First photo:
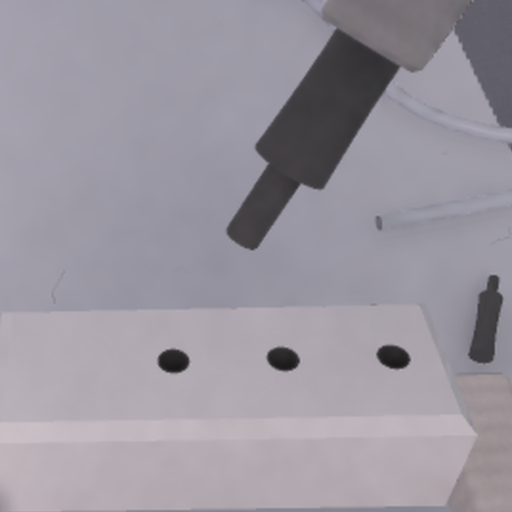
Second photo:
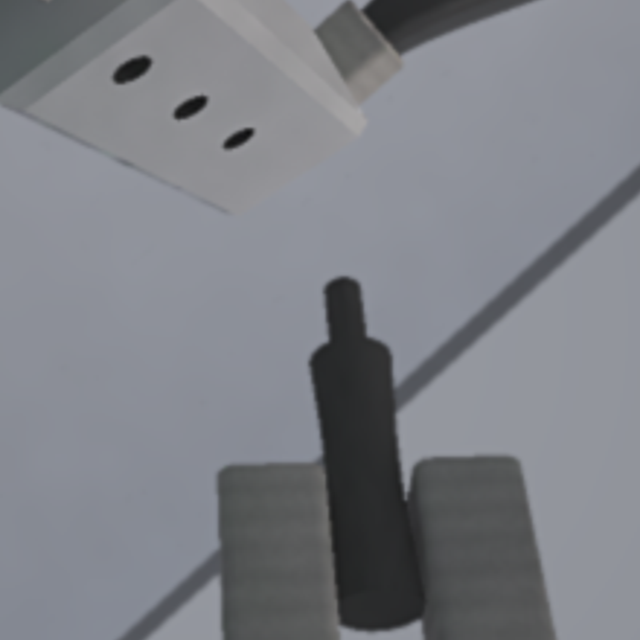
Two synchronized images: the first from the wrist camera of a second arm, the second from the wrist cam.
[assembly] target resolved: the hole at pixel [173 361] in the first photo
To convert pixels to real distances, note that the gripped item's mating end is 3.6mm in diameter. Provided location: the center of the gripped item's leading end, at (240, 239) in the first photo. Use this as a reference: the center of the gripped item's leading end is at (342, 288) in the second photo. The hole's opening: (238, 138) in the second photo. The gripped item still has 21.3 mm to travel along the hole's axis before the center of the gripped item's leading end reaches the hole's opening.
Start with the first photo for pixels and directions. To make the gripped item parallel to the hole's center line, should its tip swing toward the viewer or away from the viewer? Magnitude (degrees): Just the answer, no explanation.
Away, 18°
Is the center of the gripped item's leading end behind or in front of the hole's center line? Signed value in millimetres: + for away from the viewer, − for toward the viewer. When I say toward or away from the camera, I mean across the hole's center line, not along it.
-2.0
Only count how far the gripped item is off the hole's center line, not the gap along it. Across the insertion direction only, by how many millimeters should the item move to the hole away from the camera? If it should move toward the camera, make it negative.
+2.0 mm
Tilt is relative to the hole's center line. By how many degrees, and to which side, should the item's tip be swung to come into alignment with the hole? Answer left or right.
27 degrees, right
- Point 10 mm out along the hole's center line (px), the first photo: (175, 301)
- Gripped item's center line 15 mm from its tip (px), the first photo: (327, 108)
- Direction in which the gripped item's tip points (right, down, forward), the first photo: [-0.46, 0.78, 0.44]
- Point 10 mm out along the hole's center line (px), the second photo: (282, 217)
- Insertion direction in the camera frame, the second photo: [-0.45, -0.85, 0.28]
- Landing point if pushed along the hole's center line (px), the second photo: (240, 109)
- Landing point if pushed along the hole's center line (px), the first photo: (225, 378)
